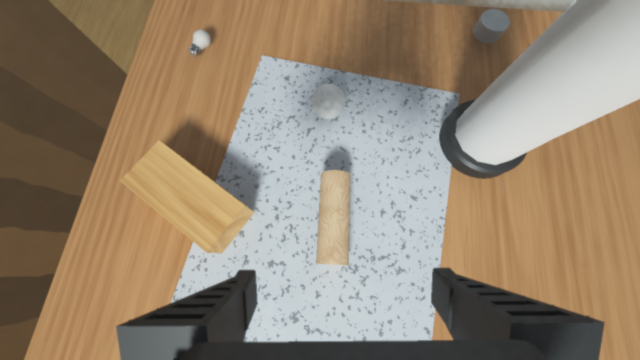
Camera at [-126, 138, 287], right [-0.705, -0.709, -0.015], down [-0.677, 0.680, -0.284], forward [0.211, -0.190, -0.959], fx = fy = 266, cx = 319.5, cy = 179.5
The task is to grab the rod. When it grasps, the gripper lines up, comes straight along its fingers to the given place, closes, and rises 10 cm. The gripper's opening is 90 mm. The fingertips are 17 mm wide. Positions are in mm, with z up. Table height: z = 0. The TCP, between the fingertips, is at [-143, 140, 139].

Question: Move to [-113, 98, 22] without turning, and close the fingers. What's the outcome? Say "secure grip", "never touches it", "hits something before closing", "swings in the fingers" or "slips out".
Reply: secure grip
